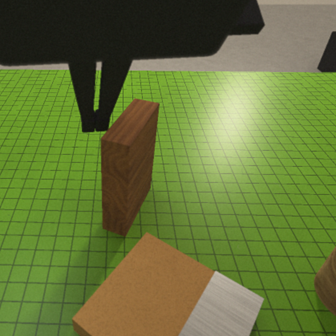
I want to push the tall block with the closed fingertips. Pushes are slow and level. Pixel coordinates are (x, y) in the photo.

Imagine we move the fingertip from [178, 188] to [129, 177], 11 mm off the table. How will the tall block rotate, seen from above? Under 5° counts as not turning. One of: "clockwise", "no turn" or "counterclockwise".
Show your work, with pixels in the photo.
In the photo, it goes mostly left.
The center of mass is at [130, 167]. Projected to the push's height, it's at [128, 195].
The push's line passes above the center of mass.
Pushing left, above the center of mass, turns it counterclockwise.
Answer: counterclockwise
